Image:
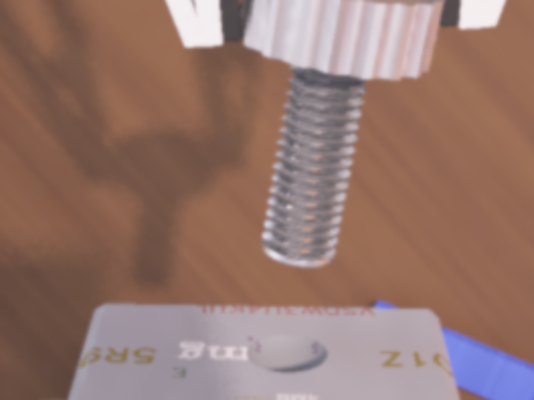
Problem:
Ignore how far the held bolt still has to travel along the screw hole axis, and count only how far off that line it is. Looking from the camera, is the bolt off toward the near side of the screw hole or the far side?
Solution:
Far side

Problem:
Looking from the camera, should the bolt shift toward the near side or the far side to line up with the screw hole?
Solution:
Near side

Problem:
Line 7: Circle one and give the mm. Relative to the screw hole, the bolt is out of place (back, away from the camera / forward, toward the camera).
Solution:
Back, away from the camera, 2.4 mm

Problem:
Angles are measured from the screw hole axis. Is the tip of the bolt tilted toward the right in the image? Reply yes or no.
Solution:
no

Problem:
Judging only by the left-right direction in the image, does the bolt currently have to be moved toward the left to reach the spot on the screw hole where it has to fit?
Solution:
Yes

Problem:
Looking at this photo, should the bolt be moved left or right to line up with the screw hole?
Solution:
It should be moved left.
